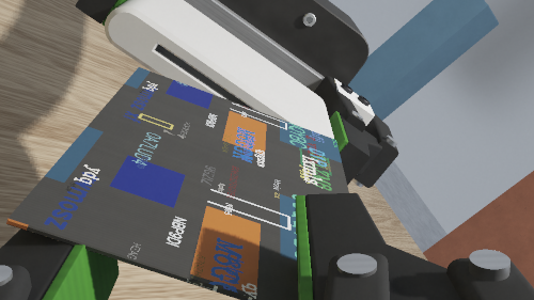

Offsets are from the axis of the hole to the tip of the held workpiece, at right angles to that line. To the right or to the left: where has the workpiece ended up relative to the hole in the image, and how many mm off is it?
To the left, 1 mm
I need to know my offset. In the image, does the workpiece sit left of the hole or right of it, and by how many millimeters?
Left of it, 1 mm
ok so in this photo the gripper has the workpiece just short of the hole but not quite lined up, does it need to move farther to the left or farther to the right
farther to the right
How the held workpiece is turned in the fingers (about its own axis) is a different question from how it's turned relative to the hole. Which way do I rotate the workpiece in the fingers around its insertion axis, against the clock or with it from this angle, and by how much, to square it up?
Against the clock, 23.0°
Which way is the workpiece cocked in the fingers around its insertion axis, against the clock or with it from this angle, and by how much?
With the clock, 23.0°
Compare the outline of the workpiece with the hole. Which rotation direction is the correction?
Clockwise
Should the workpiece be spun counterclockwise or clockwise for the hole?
Clockwise
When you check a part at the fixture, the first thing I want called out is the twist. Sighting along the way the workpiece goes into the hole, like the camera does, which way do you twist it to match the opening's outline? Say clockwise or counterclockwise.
clockwise
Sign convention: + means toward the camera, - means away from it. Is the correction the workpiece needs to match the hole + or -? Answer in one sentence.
The correction is -.
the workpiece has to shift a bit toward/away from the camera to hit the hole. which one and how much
away, 2 mm
